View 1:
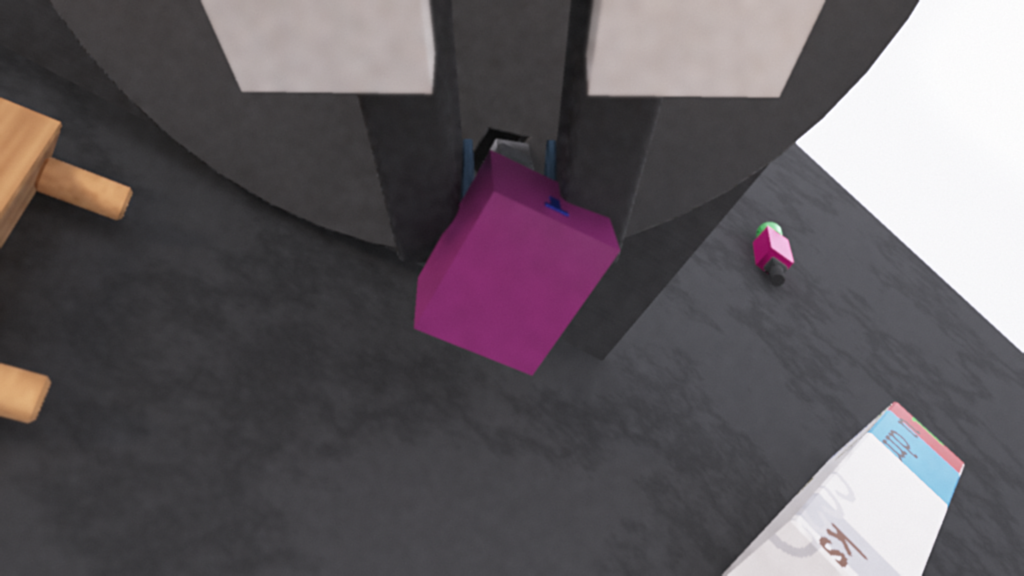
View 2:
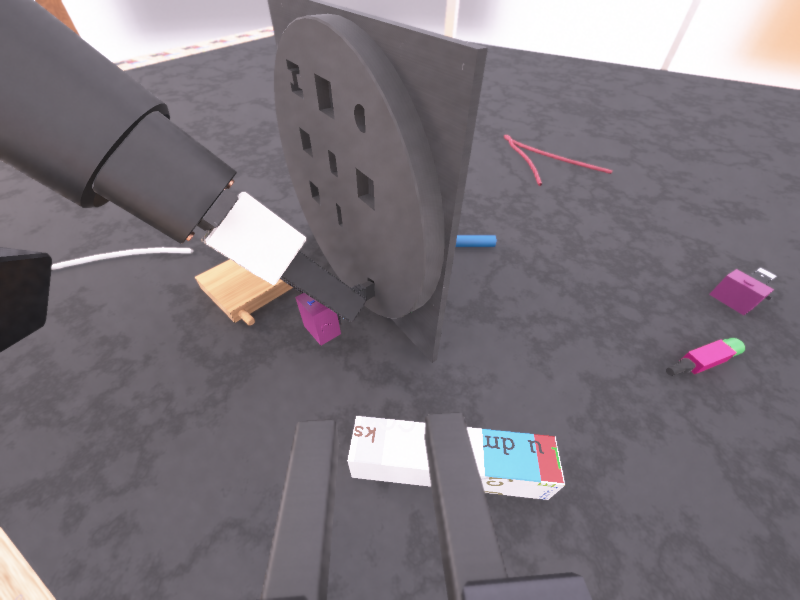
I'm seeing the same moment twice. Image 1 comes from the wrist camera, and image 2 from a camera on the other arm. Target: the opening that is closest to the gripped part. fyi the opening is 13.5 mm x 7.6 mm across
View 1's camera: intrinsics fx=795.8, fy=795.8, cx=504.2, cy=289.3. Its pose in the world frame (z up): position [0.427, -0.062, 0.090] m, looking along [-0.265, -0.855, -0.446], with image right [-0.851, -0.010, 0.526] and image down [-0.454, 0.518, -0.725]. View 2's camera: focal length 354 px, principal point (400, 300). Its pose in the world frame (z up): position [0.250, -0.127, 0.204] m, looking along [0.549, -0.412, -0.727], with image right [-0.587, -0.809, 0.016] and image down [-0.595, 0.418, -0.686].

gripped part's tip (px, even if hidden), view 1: (500, 160)
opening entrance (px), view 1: (494, 155)
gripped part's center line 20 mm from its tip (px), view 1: (505, 205)
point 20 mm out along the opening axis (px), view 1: (492, 197)
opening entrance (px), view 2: (371, 285)
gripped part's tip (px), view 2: (371, 287)
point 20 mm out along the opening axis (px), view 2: (345, 297)
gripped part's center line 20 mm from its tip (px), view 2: (347, 300)
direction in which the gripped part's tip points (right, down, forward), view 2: [0.77, -0.45, 0.45]
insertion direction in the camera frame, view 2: [0.81, -0.42, 0.41]
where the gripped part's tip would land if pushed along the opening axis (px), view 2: (372, 286)
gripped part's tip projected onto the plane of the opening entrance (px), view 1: (500, 159)
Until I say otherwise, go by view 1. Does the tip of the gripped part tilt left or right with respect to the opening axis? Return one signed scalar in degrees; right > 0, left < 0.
-3.4
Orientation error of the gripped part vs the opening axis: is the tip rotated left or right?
left
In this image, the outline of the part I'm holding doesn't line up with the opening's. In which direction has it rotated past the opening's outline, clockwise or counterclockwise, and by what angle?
Counterclockwise, 3.2°.
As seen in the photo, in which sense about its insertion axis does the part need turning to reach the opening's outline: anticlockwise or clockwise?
clockwise
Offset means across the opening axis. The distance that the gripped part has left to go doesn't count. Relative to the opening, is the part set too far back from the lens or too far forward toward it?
Too far back from the lens, 0.7 mm.
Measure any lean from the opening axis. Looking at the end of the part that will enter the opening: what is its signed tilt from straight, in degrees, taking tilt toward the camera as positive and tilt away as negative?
1.7°
